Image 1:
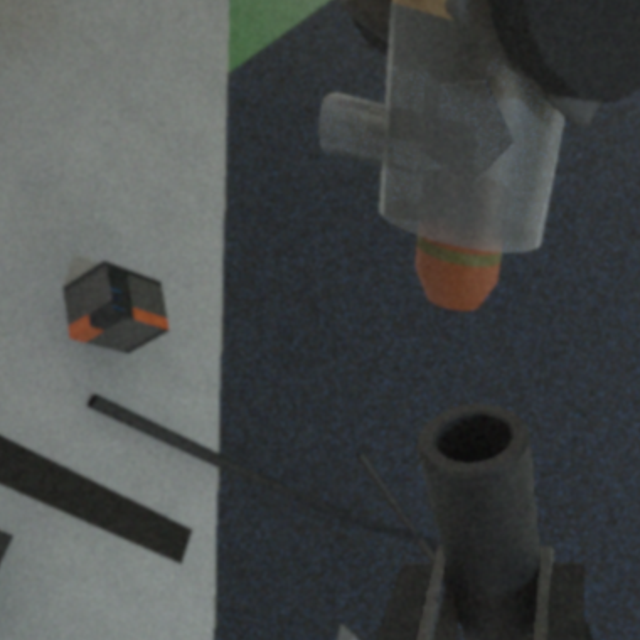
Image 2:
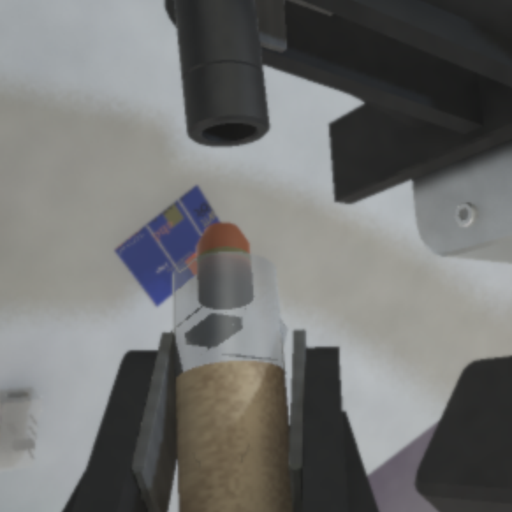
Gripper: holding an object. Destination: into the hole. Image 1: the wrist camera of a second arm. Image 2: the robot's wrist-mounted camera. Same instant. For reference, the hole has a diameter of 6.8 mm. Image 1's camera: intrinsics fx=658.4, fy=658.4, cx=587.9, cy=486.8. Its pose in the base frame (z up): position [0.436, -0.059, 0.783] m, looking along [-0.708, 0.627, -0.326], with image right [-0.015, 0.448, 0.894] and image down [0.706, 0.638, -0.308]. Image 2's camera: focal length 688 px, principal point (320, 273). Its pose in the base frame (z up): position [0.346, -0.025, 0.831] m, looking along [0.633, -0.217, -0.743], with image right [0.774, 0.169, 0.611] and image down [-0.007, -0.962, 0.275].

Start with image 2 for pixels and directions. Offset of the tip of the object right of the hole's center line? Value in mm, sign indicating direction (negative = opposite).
-2.1

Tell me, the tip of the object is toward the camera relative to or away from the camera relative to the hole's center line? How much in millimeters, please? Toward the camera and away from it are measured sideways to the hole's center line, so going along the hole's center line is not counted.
toward, 0.9 mm

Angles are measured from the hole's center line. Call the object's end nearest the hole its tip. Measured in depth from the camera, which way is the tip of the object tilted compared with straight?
Away from the camera

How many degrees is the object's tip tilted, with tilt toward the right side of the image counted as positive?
2°
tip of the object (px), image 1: (453, 300)
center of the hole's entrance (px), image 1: (473, 435)
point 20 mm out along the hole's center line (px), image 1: (437, 213)
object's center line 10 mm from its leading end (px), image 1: (470, 165)
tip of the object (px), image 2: (222, 230)
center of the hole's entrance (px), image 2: (229, 134)
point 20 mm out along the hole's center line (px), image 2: (246, 294)
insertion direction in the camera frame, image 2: [-0.12, -0.98, 0.14]
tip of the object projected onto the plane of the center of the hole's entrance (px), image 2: (211, 132)
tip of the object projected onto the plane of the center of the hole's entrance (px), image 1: (472, 419)

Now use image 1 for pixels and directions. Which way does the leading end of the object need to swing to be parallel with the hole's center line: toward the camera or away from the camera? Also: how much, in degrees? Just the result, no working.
away, 8 degrees

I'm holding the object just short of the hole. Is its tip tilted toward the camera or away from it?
Toward the camera.
